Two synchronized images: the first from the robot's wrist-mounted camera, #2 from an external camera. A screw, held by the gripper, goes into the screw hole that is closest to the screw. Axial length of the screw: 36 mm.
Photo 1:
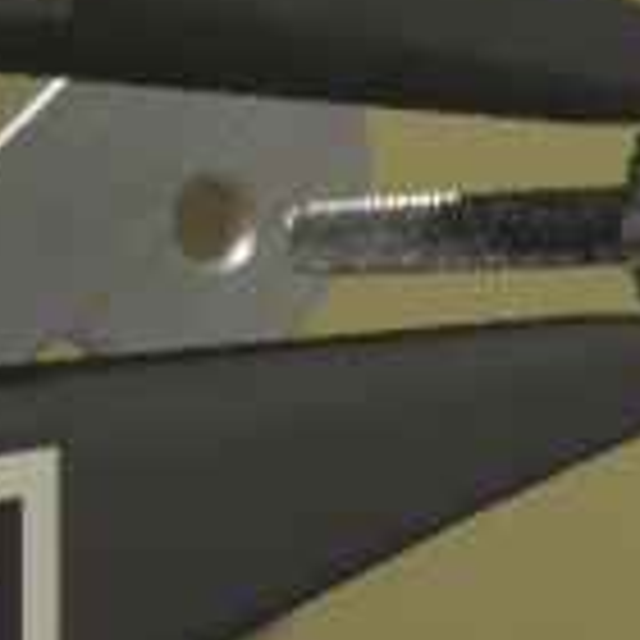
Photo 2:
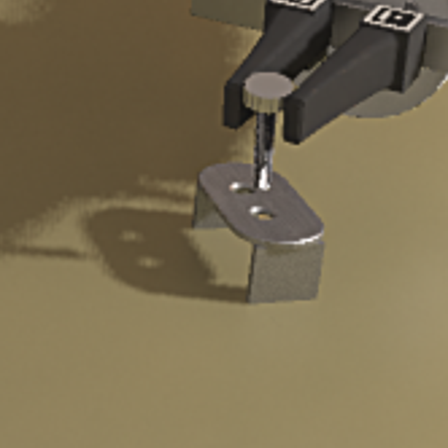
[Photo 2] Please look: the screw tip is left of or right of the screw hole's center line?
left

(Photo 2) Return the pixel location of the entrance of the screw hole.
(263, 213)

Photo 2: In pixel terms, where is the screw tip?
(261, 184)

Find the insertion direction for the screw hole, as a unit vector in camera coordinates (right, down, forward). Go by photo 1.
[-0.82, 0.02, 0.57]

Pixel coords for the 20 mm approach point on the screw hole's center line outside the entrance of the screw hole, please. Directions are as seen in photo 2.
(271, 153)

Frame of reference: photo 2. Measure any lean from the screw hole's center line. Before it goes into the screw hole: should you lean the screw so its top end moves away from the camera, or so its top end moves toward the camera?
away

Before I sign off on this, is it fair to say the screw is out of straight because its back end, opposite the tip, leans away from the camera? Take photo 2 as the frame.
No

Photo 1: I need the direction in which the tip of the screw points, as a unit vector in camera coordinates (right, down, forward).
[-0.92, 0.04, 0.40]

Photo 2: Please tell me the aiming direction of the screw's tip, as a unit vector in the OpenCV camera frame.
[-0.03, 0.77, 0.64]

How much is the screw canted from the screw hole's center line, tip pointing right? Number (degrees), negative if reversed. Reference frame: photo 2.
2

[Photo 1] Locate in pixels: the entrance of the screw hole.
(215, 221)

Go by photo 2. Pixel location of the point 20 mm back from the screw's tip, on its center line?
(265, 129)

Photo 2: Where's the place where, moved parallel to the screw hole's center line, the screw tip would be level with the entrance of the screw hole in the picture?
(257, 213)

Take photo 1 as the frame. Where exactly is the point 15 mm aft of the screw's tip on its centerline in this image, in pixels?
(474, 231)

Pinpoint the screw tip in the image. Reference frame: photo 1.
(306, 239)

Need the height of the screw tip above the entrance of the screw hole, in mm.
10

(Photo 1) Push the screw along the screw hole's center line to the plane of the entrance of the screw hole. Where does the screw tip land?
(225, 240)

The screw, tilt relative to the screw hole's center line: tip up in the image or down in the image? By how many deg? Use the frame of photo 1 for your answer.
1° down
